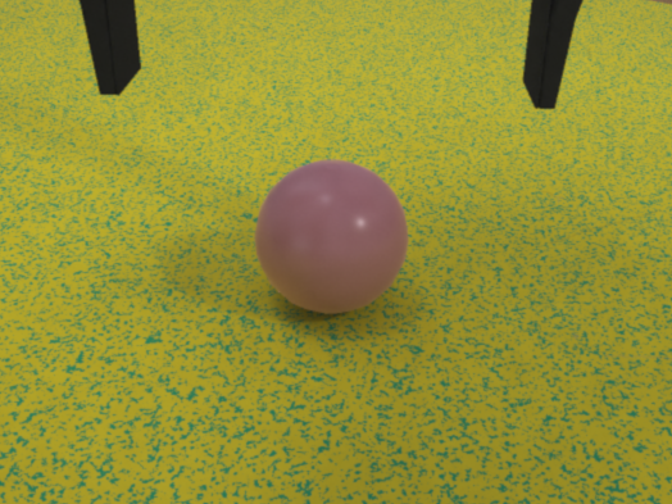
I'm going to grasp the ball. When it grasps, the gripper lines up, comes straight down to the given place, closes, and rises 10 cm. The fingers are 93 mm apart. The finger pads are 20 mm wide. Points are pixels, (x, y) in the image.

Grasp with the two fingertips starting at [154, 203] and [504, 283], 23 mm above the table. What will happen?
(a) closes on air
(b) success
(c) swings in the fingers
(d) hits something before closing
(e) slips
b
